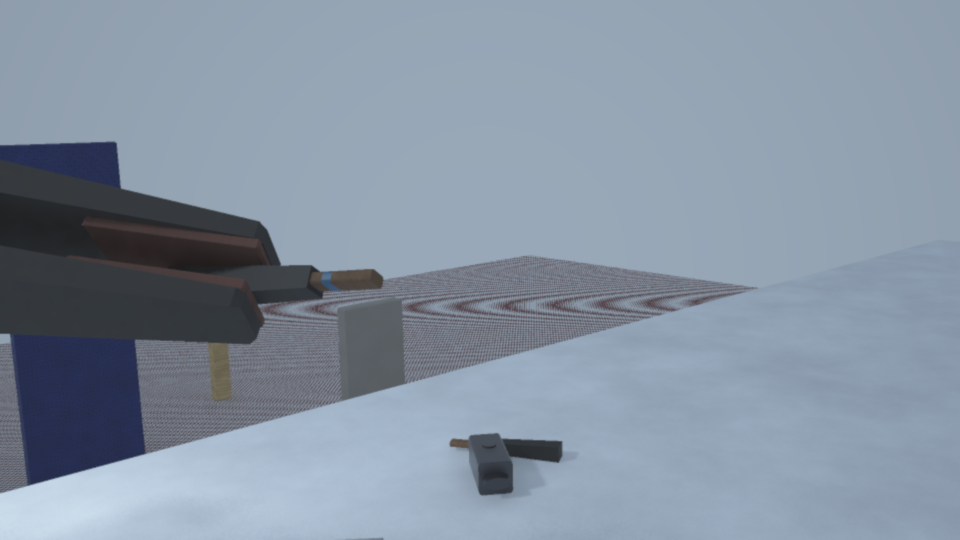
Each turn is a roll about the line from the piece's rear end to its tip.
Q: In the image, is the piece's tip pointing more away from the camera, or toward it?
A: Toward
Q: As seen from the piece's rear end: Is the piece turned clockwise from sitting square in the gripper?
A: Yes
